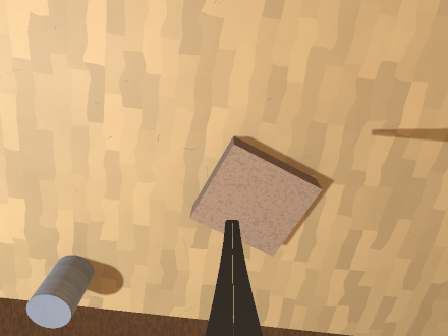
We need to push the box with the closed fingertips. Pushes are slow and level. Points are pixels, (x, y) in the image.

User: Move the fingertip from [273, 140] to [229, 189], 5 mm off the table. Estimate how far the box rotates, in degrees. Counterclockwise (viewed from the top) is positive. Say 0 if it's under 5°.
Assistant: 35
